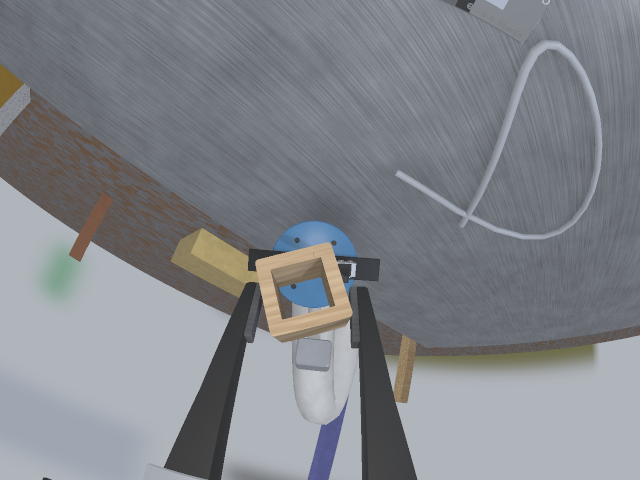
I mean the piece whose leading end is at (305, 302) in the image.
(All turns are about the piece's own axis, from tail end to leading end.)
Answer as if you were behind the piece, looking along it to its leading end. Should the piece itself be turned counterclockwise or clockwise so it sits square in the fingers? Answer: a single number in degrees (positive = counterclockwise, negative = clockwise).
-18
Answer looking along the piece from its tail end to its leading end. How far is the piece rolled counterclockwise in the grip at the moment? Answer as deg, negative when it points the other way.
18
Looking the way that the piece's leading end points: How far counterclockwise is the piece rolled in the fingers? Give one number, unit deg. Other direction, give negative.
18
